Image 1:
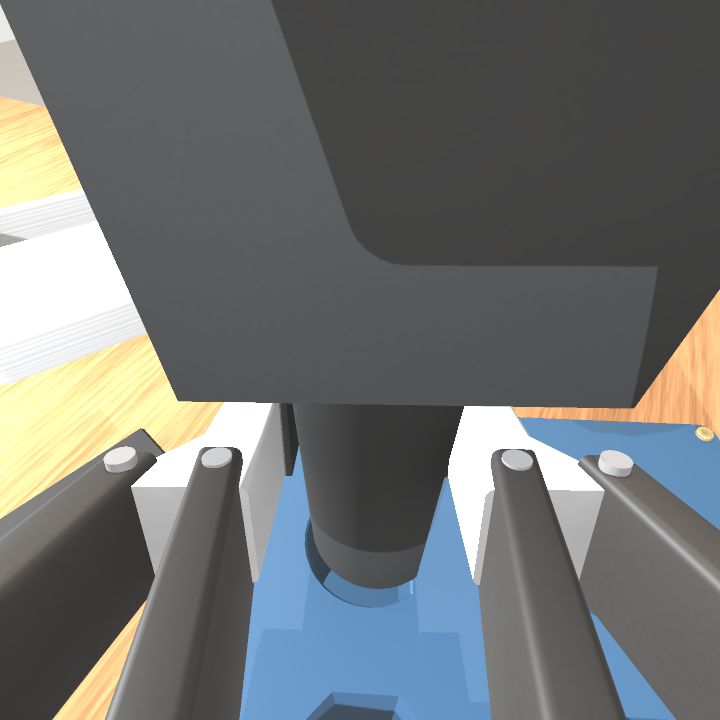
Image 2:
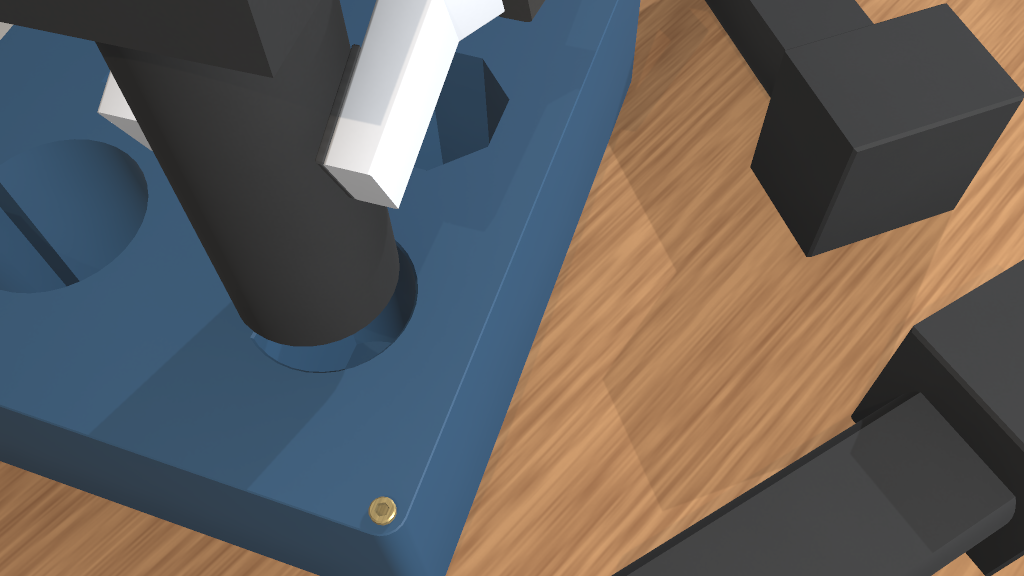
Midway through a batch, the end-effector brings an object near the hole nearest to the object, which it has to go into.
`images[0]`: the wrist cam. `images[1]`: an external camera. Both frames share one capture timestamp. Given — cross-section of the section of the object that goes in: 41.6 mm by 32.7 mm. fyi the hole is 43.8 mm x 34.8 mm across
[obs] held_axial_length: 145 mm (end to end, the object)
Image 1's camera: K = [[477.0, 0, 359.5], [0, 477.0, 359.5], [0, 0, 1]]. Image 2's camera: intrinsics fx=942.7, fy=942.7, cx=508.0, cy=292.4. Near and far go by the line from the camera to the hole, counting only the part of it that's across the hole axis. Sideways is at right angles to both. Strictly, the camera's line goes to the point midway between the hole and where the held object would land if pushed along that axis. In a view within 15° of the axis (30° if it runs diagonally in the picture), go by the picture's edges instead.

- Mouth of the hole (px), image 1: (371, 536)
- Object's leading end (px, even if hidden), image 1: (376, 522)
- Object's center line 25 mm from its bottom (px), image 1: (379, 485)
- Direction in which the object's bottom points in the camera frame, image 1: [-0.01, 0.68, 0.74]
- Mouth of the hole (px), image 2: (329, 293)
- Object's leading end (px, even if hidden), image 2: (316, 275)
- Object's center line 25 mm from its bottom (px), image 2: (293, 213)
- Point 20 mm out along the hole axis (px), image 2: (313, 250)
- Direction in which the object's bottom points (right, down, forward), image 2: [0.03, 0.54, 0.84]
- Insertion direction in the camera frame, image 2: [0.03, 0.51, 0.86]
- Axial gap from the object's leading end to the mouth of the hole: 8.9 mm
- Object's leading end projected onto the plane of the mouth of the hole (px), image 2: (323, 293)
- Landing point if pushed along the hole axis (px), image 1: (375, 534)

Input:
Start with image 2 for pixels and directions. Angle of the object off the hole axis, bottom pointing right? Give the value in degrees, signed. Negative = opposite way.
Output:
-1

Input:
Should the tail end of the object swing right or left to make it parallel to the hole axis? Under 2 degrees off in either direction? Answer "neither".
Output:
neither

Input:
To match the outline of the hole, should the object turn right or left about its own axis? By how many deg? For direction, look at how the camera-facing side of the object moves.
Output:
2 degrees left

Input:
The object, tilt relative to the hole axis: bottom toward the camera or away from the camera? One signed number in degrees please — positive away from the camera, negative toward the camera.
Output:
-2

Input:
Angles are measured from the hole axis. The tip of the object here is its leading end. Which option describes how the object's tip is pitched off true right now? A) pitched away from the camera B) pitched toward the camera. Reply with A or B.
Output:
B
